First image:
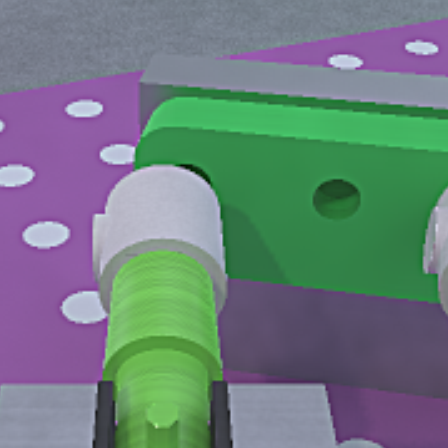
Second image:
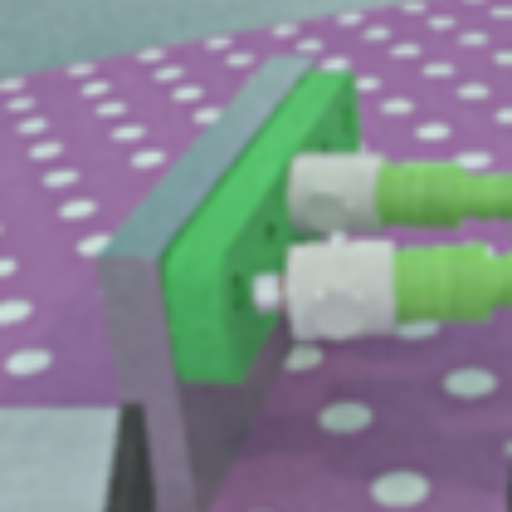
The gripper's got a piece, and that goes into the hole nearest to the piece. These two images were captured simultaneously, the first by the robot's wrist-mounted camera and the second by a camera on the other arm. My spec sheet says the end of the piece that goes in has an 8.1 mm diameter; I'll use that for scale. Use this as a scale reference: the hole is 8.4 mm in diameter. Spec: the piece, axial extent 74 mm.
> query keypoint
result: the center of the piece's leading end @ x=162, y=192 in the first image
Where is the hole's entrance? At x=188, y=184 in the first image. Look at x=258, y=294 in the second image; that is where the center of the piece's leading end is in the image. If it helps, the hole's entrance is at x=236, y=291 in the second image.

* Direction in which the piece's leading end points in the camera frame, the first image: [0.00, -0.65, 0.76]
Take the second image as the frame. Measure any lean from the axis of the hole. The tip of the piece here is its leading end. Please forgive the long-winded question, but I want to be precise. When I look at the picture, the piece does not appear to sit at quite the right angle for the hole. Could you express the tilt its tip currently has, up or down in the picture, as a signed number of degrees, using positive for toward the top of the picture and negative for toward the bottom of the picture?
-5.0°
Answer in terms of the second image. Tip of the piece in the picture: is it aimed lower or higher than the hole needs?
lower
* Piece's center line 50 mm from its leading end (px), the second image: x=496, y=282
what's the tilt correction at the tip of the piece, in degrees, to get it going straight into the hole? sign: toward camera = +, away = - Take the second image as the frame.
-10.3°
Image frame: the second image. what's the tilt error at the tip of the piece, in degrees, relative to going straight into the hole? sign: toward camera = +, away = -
+10.3°
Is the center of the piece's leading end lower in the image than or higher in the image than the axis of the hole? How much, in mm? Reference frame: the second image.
Lower, 0.4 mm
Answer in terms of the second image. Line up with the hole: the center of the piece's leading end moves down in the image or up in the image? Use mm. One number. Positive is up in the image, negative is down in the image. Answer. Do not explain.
0.4
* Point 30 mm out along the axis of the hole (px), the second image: x=373, y=296
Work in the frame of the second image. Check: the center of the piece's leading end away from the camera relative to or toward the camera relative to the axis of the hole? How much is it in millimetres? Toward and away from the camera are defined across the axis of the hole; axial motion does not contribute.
Toward, 3.8 mm
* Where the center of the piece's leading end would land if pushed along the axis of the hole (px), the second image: x=231, y=293
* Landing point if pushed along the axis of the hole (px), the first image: x=169, y=175
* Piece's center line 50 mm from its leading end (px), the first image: x=162, y=391
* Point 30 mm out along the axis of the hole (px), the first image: x=154, y=281
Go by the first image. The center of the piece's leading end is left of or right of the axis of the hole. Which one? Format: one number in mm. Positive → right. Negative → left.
-3.8
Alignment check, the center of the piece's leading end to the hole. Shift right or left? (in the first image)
Right
